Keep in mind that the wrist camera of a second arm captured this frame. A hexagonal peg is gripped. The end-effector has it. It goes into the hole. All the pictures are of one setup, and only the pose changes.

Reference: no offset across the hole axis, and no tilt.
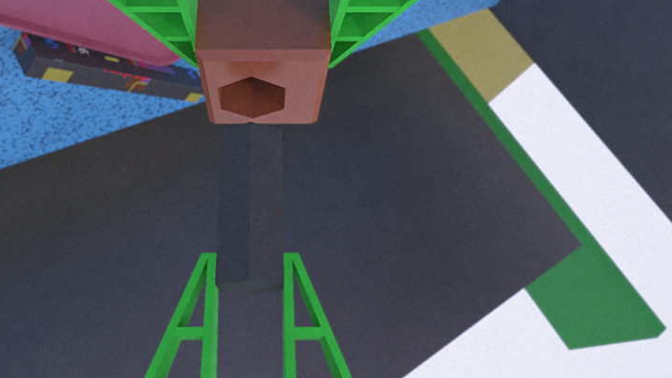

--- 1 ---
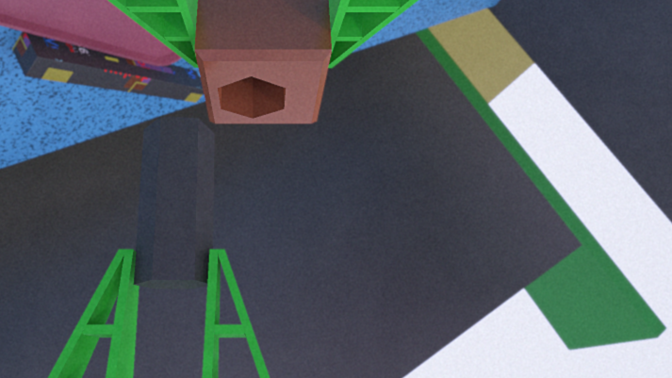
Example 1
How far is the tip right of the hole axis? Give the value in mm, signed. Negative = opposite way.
-17
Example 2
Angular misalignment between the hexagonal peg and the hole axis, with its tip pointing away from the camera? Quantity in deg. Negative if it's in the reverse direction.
-2
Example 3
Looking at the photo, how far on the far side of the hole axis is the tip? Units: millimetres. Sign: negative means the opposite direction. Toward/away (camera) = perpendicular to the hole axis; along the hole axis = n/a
-1
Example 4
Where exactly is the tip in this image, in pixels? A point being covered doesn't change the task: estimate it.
x=179, y=131

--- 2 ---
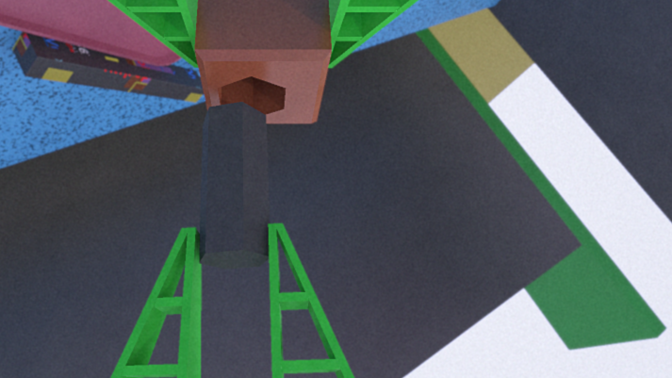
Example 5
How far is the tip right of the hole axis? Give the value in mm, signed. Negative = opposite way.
-4
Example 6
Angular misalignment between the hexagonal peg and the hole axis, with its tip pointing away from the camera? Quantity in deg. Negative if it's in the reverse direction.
2
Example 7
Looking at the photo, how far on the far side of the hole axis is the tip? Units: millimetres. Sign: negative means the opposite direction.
2
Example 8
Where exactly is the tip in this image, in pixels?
x=234, y=120

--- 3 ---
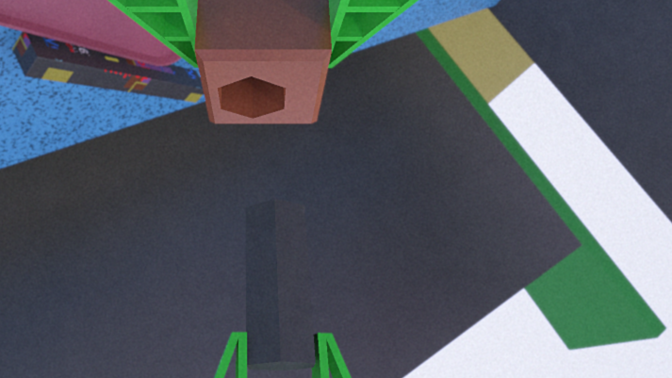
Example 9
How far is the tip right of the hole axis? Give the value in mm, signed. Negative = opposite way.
6
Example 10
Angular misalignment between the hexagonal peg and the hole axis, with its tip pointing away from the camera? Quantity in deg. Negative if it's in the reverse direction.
6
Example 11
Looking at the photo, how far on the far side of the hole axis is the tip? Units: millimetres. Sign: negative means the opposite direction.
9
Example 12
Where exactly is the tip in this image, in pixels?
x=275, y=213

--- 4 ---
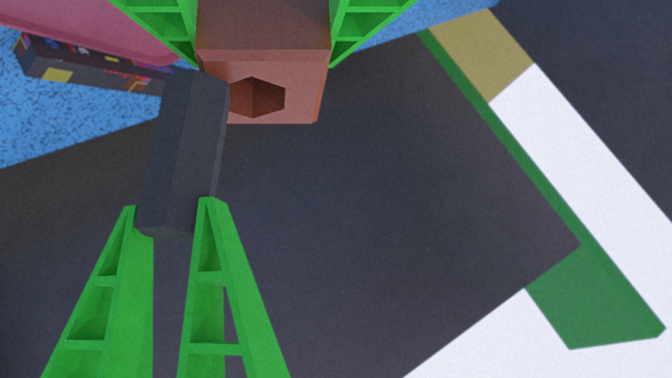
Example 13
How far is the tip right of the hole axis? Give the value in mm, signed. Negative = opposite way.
-13
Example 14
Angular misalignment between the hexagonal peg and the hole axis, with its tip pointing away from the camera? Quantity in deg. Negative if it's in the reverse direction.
-4
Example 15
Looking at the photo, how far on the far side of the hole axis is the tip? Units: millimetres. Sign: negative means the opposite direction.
-5
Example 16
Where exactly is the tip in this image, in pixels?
x=199, y=88

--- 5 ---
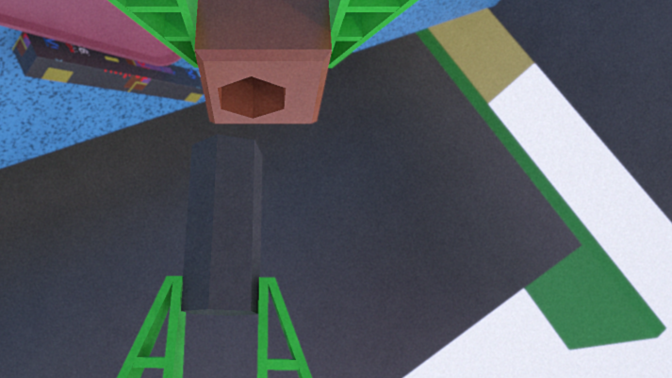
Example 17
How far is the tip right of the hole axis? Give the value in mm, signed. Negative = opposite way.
-5
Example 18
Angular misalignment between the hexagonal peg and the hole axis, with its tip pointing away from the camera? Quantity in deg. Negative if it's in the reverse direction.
-2
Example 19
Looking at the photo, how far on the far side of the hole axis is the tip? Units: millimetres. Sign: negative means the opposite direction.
-5
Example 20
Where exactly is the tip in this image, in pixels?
x=228, y=150

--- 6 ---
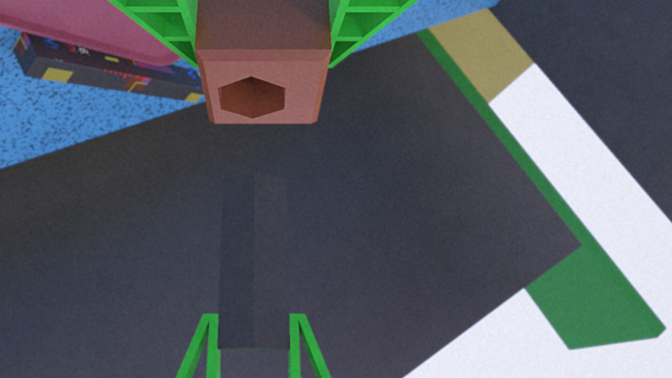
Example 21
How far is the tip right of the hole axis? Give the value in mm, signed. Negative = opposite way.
1
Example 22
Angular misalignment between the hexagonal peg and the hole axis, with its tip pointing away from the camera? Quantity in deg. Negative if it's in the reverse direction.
0
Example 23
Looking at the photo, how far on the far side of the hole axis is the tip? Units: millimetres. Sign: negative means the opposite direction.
-1
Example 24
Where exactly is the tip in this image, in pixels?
x=255, y=186

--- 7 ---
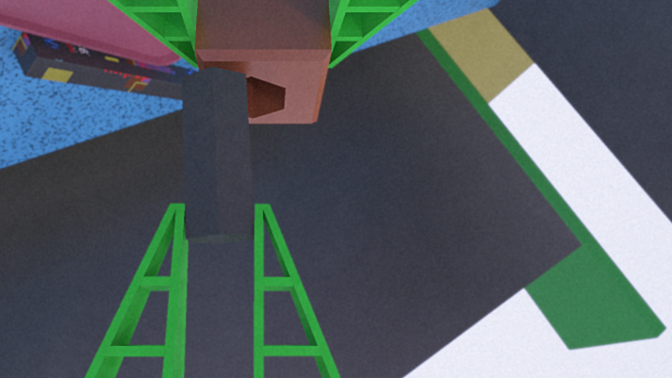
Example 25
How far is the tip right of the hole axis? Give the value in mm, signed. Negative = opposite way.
-9
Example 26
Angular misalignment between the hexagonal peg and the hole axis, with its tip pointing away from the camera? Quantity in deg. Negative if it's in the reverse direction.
-9
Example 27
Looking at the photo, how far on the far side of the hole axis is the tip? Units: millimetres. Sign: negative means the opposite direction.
-9
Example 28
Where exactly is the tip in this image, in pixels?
x=215, y=83
